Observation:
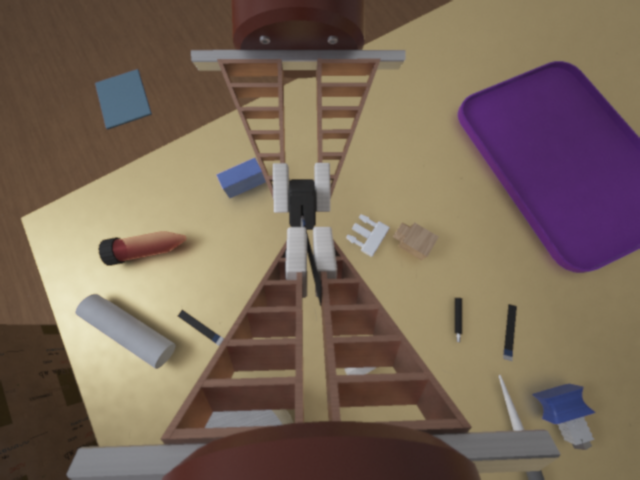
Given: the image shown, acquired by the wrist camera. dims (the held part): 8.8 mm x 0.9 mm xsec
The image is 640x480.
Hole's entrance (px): (302, 213)
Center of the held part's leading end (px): (302, 223)
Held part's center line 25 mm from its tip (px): (309, 249)
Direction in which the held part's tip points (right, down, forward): [-0.15, -0.47, 0.87]
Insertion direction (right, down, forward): [-0.03, -0.46, 0.89]
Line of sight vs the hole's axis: 24°
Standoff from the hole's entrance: 9.3 mm
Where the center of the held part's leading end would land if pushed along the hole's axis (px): (302, 216)

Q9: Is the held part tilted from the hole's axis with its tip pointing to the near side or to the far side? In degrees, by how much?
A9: 1° to the near side

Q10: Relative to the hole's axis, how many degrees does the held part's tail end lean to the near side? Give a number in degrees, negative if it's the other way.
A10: -1

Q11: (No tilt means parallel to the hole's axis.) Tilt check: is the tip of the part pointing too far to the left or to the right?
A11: left

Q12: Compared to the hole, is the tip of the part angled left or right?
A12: Left.

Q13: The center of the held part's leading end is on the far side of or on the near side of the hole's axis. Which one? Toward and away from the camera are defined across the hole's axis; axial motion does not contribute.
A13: Far side

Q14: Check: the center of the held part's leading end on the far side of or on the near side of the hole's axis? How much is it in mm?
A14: 1.6 mm to the far side
